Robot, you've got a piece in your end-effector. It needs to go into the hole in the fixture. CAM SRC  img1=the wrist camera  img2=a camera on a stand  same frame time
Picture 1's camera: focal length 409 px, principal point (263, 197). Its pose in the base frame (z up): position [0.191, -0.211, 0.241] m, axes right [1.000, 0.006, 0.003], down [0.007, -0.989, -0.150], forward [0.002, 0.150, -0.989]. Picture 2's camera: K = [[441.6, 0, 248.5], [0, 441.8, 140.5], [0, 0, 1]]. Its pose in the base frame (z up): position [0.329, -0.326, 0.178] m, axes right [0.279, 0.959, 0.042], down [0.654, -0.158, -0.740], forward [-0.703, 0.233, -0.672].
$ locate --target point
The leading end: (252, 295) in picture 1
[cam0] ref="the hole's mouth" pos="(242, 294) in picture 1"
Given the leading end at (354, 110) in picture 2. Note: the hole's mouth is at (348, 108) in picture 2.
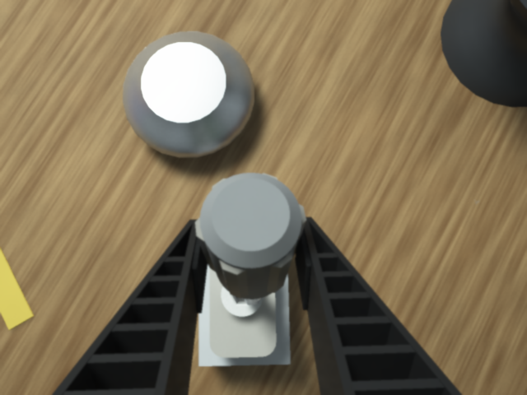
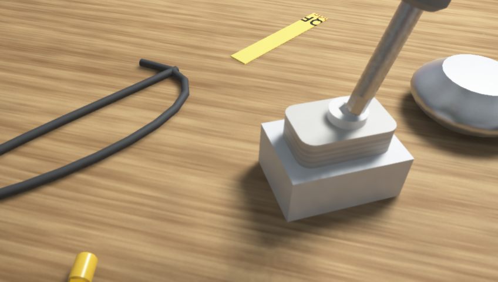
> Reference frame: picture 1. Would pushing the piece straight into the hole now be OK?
No. Swing the piece's rear end 15 deg down in the image, pivoting on its leading end. Shift the piece 4.7 mm left. Then guide it straight in.
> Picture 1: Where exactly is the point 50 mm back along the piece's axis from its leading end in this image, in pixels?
(251, 268)
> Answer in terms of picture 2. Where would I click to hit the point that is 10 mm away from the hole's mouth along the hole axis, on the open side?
(352, 92)
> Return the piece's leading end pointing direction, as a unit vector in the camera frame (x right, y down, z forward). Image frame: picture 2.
[-0.30, 0.74, 0.60]
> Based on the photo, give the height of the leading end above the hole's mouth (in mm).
2.9 mm
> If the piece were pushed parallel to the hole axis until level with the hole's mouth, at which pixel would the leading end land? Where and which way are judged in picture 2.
(353, 114)
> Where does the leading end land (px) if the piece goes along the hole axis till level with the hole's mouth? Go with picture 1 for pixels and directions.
(252, 294)
